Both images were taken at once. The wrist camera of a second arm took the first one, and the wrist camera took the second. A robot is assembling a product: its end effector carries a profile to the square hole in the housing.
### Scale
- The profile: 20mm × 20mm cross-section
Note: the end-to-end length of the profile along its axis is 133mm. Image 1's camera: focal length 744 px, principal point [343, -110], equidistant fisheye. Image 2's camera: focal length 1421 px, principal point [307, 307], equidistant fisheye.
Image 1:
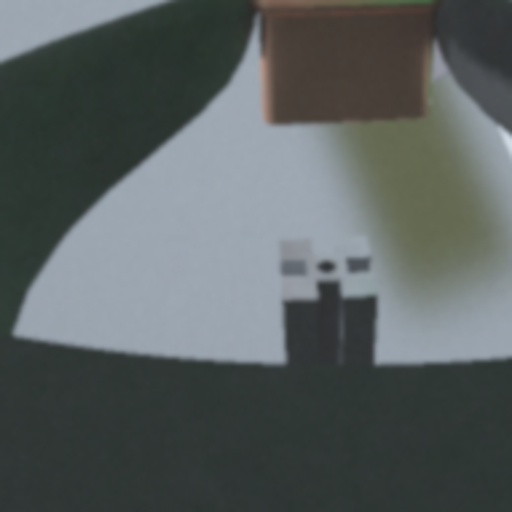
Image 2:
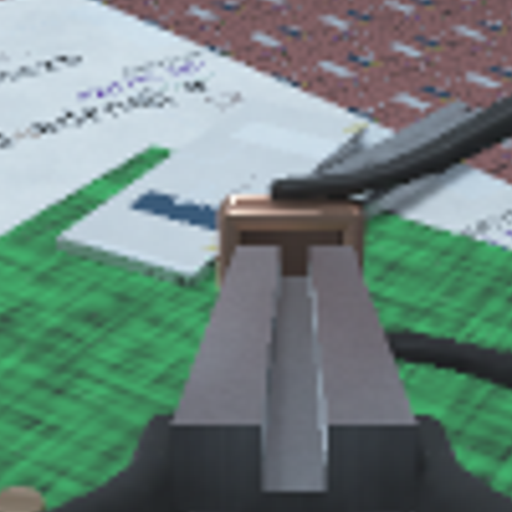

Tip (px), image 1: [326, 266]
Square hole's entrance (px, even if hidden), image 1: [340, 84]
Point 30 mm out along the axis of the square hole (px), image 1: [339, 208]
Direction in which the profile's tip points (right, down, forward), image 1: [0.01, -0.97, -0.23]
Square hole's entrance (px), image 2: [291, 282]
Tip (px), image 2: [294, 302]
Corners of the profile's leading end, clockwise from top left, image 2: [236, 245], [352, 245], [351, 358], [237, 358]
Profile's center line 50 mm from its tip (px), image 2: [294, 355]
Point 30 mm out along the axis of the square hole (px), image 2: [291, 304]
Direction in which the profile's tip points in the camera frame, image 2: [-0.01, -0.15, 0.99]
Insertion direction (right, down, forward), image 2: [-0.01, -0.15, 0.99]
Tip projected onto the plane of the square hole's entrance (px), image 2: [294, 269]
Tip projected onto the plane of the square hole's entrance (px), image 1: [326, 86]
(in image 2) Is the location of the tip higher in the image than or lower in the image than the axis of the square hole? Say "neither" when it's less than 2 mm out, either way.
Higher
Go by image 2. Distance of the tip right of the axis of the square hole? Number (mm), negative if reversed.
1
